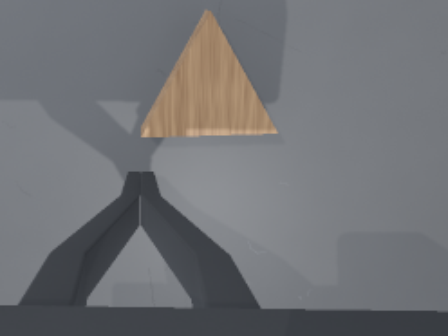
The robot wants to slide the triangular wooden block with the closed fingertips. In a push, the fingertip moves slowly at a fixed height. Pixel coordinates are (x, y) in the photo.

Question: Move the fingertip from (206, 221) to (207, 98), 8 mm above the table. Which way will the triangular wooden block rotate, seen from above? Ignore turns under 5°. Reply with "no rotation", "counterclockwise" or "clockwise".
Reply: no rotation
